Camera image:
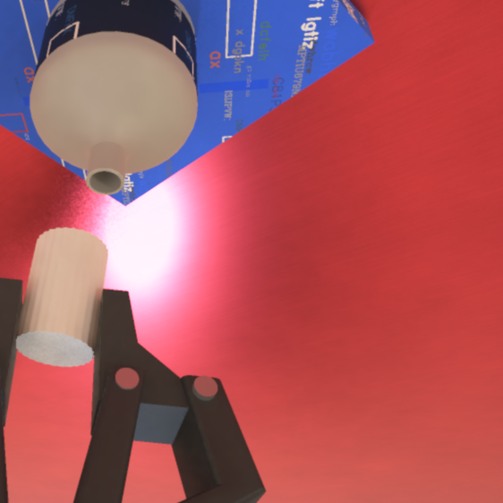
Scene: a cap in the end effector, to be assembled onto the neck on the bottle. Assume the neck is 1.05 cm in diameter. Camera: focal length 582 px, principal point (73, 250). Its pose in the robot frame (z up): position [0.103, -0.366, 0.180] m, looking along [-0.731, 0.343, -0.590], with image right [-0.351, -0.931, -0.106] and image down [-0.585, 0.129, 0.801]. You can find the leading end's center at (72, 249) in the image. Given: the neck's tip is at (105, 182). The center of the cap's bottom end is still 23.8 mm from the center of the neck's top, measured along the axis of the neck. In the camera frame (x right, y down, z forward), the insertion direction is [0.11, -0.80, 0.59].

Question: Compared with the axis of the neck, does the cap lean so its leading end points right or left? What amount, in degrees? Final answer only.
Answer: right, 2.3°
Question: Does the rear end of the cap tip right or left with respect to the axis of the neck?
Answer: left
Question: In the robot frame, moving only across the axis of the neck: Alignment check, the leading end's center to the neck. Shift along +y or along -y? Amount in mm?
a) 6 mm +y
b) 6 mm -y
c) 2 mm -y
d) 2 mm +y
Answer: b
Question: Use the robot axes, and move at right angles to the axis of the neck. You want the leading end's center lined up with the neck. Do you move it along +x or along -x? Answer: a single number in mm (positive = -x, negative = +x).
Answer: 3
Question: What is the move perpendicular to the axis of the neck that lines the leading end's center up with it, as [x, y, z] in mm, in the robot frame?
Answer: [-3.0, -5.7, 0.0]
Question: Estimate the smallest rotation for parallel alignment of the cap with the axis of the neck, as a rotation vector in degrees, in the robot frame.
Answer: [3, 1, 0]
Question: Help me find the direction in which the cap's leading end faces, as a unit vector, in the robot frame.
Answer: [0.02, -0.05, -1.00]
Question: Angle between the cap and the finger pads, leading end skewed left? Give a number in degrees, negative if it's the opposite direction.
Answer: -3.9
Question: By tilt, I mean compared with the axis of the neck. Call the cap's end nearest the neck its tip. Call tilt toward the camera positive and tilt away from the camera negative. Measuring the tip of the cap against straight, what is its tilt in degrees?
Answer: +2.4°
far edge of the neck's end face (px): (103, 195)
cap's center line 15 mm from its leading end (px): (62, 302)
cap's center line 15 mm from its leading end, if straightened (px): (65, 301)
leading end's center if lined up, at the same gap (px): (98, 253)
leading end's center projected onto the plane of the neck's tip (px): (81, 178)
